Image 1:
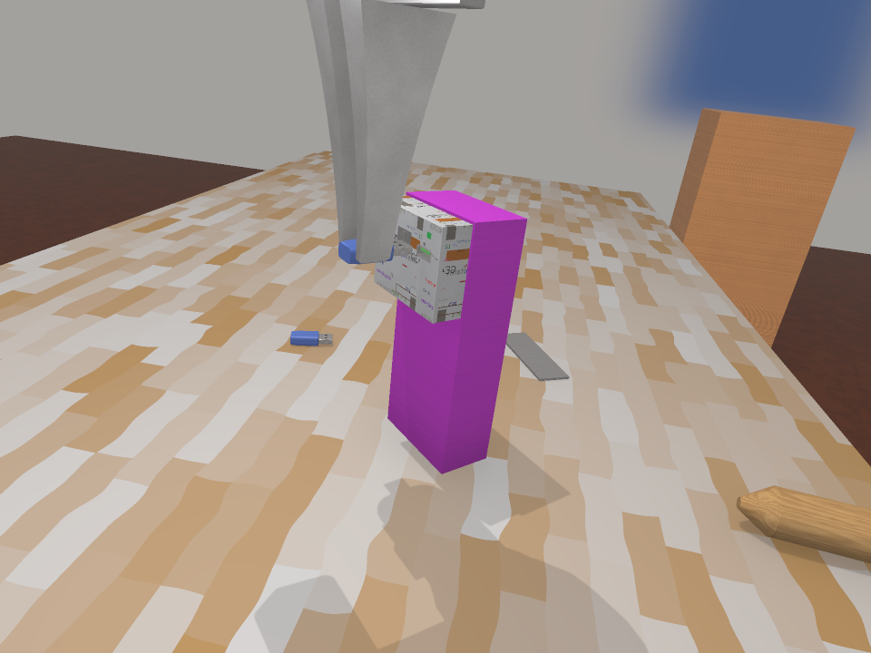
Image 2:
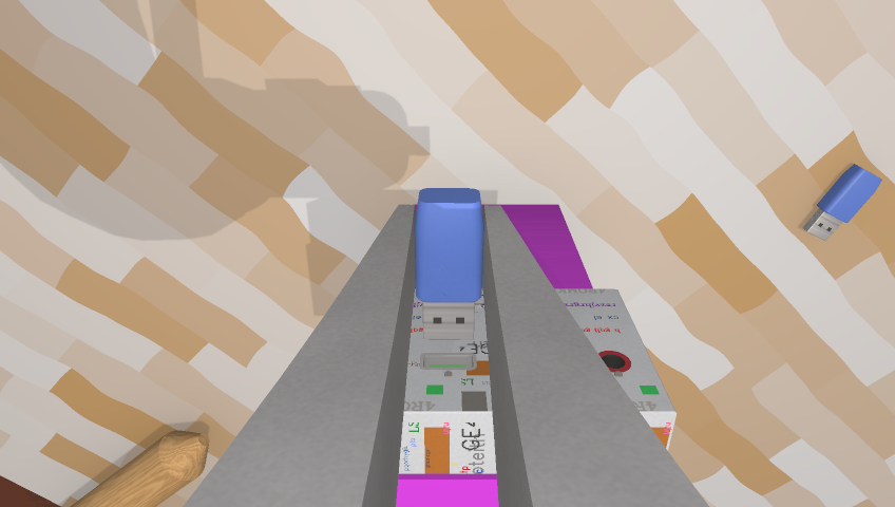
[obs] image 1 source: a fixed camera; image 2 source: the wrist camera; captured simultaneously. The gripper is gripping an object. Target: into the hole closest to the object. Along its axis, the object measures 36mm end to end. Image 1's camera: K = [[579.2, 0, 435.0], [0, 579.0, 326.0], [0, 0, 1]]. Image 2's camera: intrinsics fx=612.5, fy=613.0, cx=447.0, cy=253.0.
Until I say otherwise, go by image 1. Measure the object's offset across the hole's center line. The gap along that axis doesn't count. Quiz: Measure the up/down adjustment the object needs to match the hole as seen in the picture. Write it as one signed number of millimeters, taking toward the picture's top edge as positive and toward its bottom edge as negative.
-4.3 mm
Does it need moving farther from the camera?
Yes.
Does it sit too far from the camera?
No.
